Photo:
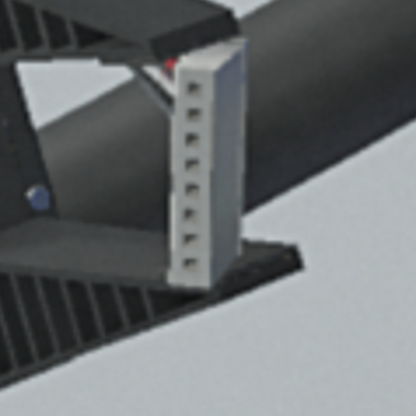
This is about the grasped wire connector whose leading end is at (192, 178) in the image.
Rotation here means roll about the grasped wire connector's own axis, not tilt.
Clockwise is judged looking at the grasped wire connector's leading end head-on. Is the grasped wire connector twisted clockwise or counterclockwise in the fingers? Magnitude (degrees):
clockwise, 17°
